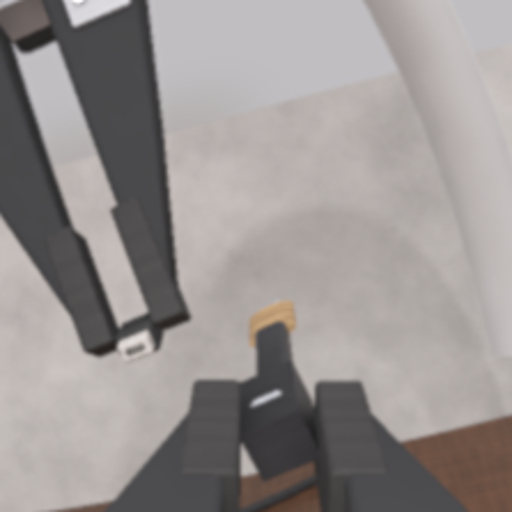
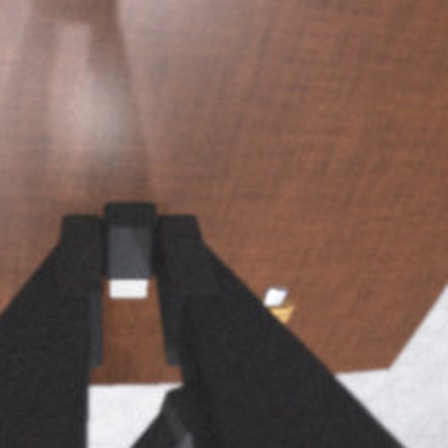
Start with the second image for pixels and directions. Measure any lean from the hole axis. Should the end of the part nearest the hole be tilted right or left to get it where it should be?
left

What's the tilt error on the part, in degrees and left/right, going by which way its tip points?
6° right

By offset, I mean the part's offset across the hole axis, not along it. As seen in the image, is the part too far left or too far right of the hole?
Too far right

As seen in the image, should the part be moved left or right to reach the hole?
Left

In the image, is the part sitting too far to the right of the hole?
Yes

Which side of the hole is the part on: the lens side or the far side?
the far side
